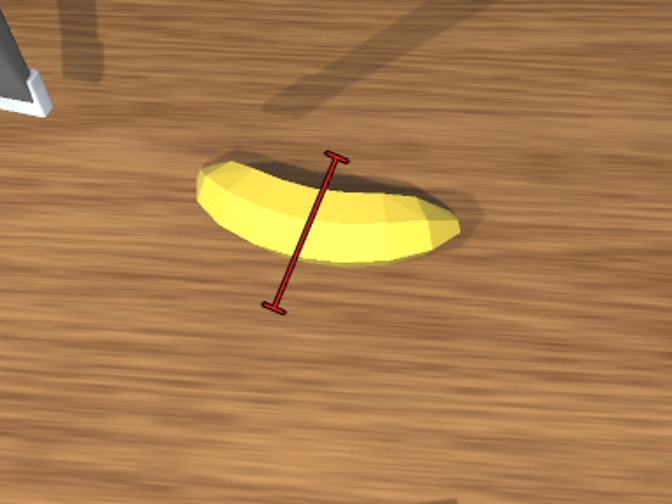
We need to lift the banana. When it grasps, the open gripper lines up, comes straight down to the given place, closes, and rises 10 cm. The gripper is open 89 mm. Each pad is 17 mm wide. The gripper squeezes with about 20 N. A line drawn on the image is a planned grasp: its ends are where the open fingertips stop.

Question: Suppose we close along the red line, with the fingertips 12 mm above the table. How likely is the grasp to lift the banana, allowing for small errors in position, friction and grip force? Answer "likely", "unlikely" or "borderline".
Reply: likely
